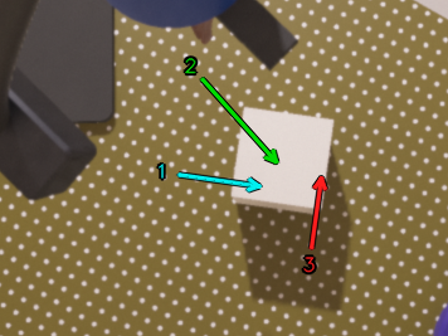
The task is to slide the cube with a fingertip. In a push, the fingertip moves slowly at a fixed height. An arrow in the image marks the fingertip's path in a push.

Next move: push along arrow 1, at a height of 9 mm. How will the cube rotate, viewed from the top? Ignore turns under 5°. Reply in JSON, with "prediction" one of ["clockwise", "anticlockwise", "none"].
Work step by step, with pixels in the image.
The push goes from (179, 174) to (259, 186).
In the image, it goes mostly right.
The center of mass is at (282, 163).
The push's line passes below the center of mass.
Pushing right, below the center of mass, turns it counterclockwise.
Answer: {"prediction": "anticlockwise"}
